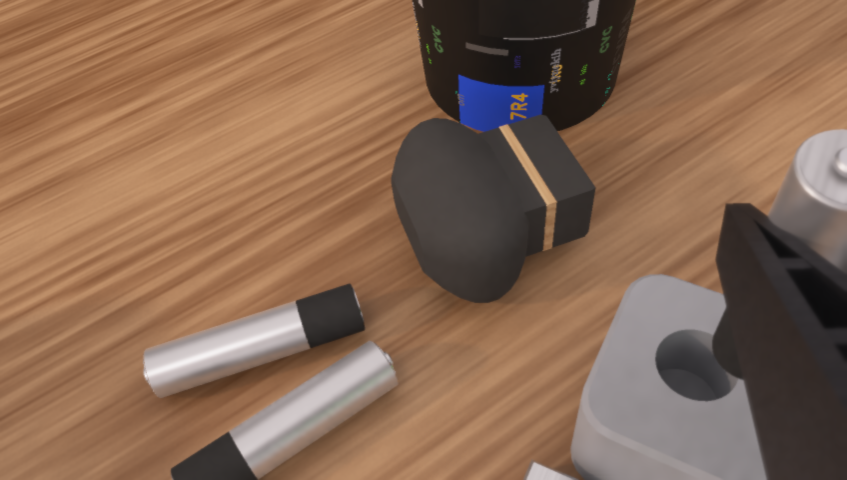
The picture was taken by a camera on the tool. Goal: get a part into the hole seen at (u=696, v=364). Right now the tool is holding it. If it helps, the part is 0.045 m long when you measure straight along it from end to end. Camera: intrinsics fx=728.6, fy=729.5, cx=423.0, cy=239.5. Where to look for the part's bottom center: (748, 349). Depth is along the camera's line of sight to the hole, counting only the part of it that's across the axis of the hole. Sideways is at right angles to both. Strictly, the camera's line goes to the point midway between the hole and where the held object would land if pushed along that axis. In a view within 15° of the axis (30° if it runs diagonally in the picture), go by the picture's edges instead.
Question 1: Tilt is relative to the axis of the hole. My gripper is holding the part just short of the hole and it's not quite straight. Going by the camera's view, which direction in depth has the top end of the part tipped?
Toward the camera
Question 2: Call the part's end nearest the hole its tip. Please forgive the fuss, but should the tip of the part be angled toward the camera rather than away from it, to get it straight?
Yes
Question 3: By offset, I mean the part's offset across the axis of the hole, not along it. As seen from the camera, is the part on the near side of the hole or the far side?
near
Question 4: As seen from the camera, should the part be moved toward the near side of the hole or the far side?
far
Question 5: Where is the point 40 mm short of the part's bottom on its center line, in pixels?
(838, 190)
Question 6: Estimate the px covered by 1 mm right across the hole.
6.5
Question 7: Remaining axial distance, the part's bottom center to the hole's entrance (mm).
11.9 mm
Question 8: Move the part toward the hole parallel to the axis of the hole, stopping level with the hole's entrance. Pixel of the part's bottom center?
(728, 385)
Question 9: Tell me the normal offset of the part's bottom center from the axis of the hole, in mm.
5.8 mm
